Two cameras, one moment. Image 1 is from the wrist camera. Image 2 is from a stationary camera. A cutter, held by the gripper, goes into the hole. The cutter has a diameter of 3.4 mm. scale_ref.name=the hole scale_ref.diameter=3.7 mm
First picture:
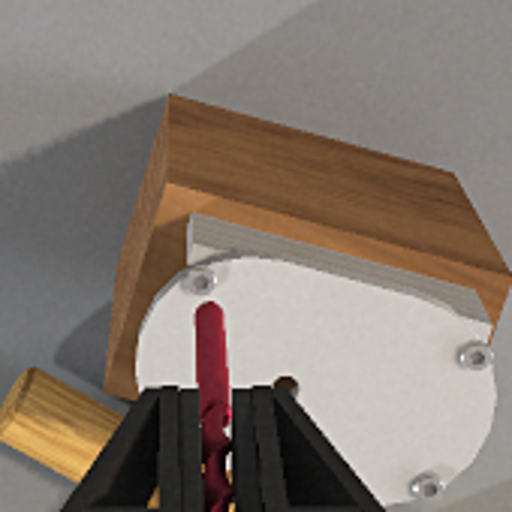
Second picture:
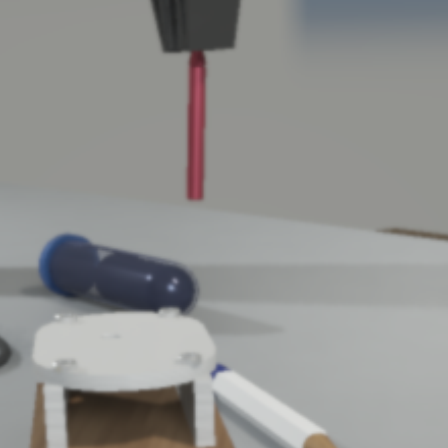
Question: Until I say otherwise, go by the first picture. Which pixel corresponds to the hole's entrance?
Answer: (285, 389)
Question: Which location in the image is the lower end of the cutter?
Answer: (209, 314)
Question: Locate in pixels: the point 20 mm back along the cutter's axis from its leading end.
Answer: (213, 393)
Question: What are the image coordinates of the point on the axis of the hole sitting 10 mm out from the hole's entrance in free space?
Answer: (291, 428)
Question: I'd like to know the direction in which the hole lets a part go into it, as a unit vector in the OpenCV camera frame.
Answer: [0.00, -0.20, 0.98]
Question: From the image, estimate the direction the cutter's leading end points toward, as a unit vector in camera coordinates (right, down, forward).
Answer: [0.00, -0.15, 0.99]
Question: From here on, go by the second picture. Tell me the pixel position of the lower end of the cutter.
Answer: (195, 200)
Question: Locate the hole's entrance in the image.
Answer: (111, 336)
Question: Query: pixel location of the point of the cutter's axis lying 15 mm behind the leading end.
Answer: (196, 120)
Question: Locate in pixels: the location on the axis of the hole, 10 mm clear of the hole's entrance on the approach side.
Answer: (108, 281)
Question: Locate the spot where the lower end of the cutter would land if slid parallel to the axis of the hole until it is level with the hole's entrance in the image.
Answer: (198, 313)
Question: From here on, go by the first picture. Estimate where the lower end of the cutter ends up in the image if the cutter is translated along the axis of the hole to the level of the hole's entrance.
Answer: (205, 238)
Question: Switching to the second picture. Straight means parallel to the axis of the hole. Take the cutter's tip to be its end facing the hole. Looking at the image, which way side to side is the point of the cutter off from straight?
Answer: Left
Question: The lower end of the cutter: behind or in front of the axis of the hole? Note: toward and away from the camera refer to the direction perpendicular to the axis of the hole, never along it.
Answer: behind
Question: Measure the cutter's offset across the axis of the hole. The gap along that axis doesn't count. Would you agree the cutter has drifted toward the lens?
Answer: No
